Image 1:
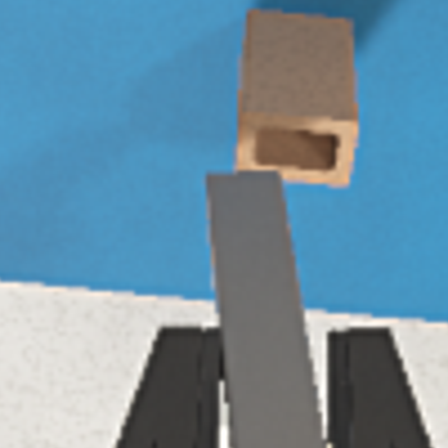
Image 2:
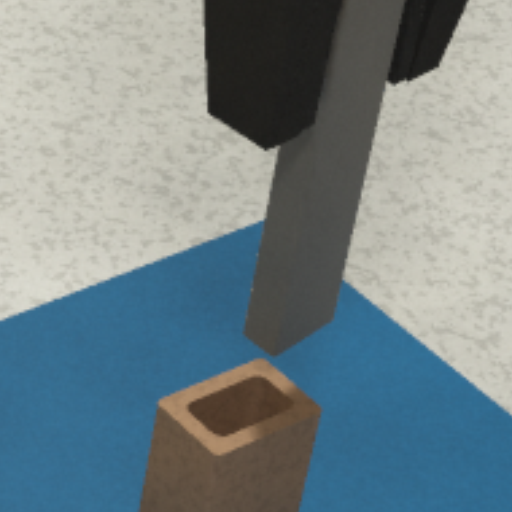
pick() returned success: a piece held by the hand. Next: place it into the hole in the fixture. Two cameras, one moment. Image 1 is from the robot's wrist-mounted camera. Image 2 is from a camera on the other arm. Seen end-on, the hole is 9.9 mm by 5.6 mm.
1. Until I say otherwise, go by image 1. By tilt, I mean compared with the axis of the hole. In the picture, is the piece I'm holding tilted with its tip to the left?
Yes
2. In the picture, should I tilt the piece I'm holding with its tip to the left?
No
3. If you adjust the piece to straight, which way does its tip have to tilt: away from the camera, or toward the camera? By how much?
Toward the camera, 4 degrees
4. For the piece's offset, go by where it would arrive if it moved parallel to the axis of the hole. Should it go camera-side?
Yes.
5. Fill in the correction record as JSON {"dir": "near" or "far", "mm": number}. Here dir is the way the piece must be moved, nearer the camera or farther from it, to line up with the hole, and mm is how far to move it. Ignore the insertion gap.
{"dir": "near", "mm": 0.8}
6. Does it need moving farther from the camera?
No.
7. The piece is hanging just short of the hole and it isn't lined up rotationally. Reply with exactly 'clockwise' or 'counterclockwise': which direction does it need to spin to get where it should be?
clockwise
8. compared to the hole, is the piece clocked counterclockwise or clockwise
counterclockwise
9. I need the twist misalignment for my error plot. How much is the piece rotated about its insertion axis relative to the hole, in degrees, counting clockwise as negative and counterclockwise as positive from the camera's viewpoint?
7°
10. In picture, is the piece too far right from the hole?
No
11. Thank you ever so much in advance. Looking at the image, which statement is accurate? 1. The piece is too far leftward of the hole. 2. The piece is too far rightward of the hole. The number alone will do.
1
